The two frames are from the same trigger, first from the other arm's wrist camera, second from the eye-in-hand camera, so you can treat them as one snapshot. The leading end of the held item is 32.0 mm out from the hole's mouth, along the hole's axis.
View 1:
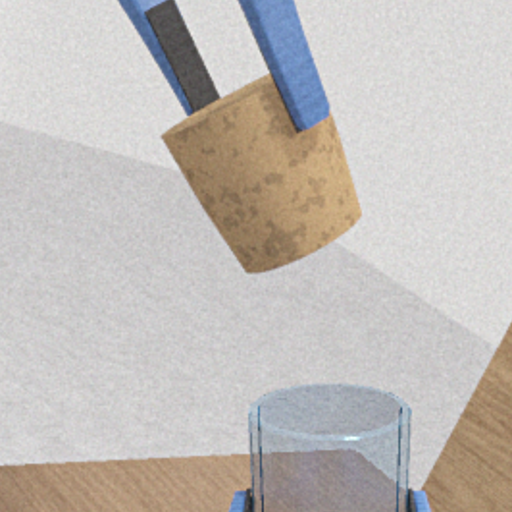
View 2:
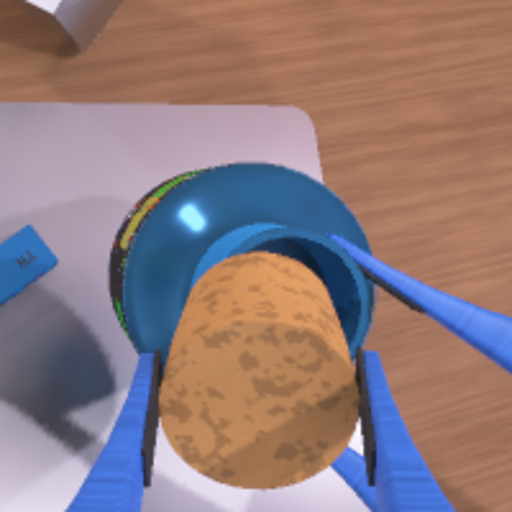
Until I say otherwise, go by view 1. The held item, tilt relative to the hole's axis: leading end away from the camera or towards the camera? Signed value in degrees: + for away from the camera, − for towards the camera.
+5
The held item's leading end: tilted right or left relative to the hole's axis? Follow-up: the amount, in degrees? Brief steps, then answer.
Leading end at (302, 240)
20 mm back along its center line: (257, 144)
If it were straight, that would be at (300, 133)
The difference has a component of 43.1 px left
At about 5.17 px/mm, that's 43.1 / 5.17 = 8.3 mm
Its back end leans asin(8.3 / 20) = 25° that way, so its leading end points right
Answer: 25° right
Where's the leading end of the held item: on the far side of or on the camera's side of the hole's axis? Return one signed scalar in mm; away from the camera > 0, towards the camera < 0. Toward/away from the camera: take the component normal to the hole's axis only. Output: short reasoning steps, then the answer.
View 1: leading end at (302, 240), hole at (329, 408)
View 2: leading end at (258, 319), hole at (289, 310)
Let g be the gap along the axis, d the offset away from view 1's camera, and s the offset to the right in view 1
s ≈ -5.3 mm
In view 1 it looks 33.9 mm out along the axis: 0.94 g + 0.34 d + 0.01 s = 33.9
In view 2 it looks -4.3 mm out along the axis: 0.22 g - 0.97 d + 0.13 s = -4.3
Solving: g = 32.1 mm, d = 11.0 mm
Answer: +11.0
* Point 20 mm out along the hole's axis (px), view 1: (329, 312)
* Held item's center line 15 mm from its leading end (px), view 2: (258, 362)
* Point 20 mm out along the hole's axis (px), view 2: (310, 320)
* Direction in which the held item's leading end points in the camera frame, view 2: [0.04, -0.55, 0.84]
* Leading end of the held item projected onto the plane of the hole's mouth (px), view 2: (231, 304)
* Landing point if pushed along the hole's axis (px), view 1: (304, 391)
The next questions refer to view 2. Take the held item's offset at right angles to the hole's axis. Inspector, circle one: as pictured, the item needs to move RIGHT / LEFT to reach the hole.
Right
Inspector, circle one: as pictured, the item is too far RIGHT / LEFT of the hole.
Left
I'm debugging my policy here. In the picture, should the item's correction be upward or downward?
Downward
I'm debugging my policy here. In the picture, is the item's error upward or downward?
Upward
